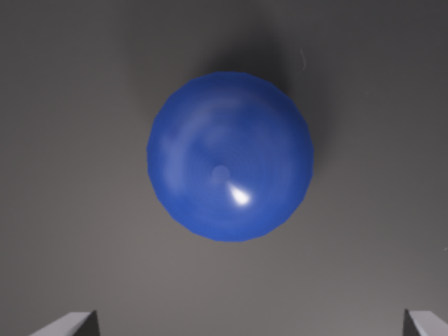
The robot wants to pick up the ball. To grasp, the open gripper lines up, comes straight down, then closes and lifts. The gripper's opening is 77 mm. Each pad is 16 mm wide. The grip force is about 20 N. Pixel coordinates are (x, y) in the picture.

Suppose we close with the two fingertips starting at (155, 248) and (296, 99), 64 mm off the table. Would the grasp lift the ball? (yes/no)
no
